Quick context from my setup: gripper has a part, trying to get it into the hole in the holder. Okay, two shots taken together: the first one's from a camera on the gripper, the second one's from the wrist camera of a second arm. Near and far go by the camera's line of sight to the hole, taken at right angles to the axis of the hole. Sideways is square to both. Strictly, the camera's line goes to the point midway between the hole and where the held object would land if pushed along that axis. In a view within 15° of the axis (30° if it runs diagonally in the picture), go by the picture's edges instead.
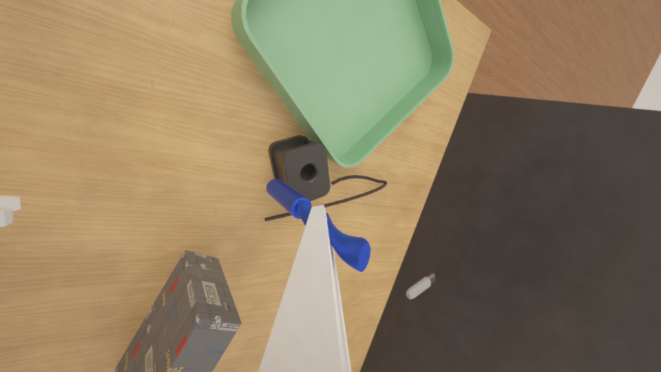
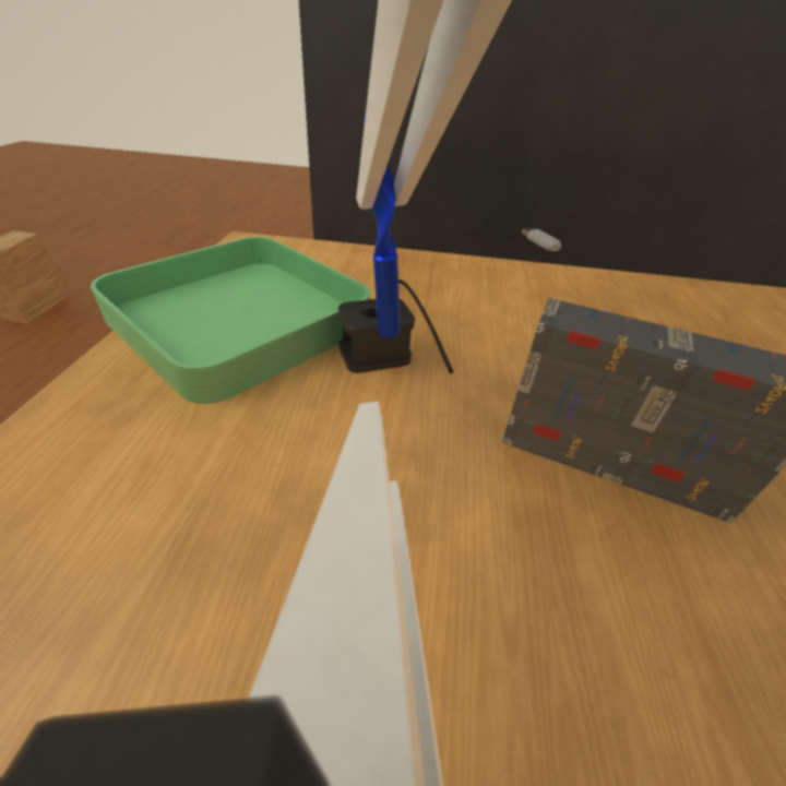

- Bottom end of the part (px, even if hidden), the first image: (274, 187)
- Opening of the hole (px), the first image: (309, 173)
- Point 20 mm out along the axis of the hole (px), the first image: (322, 182)
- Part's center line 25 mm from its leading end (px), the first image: (287, 197)
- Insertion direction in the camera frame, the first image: [-0.51, -0.34, 0.79]
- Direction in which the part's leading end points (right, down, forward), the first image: [-0.49, -0.25, 0.84]
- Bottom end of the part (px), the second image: (389, 333)
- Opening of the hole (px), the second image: (373, 311)
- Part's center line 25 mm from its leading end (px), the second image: (387, 293)
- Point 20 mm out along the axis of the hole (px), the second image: (374, 281)
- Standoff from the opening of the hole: 2 mm
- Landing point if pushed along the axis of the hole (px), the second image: (389, 335)
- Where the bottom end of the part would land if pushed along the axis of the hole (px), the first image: (273, 186)
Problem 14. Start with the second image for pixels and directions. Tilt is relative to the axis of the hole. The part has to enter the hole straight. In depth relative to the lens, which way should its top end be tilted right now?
Away from the lens
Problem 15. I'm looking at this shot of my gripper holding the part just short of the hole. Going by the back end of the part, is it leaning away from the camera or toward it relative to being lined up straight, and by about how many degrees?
Toward the camera, 2°
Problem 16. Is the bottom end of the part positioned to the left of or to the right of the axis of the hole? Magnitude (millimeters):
10 mm right
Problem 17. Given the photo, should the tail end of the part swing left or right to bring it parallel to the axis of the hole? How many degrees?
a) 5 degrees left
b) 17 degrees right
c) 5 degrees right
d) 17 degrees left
c
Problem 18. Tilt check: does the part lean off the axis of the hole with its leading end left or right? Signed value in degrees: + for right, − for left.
5
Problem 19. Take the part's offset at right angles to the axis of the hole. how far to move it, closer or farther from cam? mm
farther, 26 mm
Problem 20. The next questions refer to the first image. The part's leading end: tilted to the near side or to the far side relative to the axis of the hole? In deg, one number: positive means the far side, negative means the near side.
5
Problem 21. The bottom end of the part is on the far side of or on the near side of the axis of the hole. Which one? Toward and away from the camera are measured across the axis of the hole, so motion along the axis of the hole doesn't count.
Near side
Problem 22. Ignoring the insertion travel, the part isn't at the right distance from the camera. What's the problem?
It's too close to the camera.
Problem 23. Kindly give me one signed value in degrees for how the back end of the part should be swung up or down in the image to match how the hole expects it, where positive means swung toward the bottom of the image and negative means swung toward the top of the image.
+3°
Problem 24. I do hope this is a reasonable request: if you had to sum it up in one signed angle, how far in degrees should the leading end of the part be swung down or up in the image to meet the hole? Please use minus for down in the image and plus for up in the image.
+3°
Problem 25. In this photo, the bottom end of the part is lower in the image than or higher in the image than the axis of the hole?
Lower
